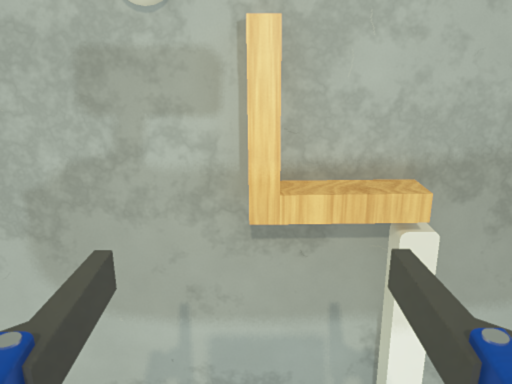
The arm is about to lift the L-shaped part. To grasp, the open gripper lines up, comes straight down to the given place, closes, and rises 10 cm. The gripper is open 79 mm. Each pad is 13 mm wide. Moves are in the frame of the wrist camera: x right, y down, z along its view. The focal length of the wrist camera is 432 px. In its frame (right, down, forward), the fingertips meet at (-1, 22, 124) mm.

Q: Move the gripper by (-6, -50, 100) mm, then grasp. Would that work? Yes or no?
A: Yes

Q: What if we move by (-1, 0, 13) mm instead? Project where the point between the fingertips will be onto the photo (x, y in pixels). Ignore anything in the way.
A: (251, 262)

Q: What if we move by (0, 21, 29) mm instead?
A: (253, 314)

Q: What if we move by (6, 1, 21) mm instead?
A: (271, 260)

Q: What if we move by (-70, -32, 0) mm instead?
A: (10, 159)

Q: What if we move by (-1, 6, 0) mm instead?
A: (247, 289)

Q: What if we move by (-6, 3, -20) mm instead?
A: (226, 294)

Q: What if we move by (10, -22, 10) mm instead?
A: (283, 192)
